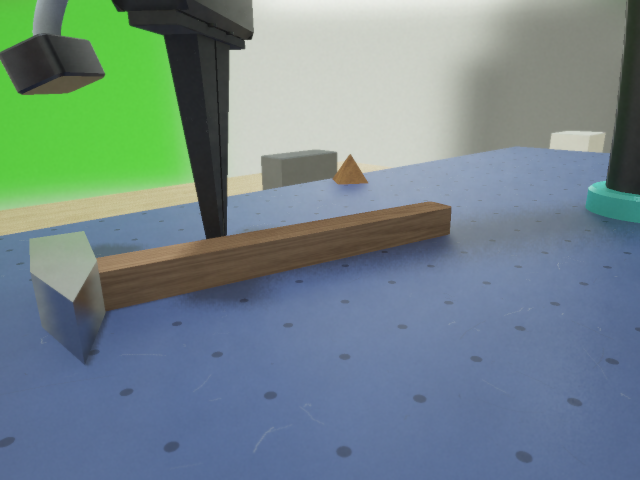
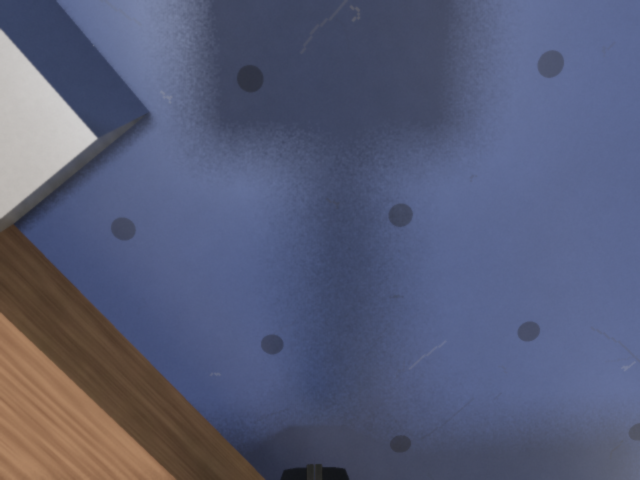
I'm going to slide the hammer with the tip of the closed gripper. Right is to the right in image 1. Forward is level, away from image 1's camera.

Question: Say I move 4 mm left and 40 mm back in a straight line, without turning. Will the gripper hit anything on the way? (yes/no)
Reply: yes
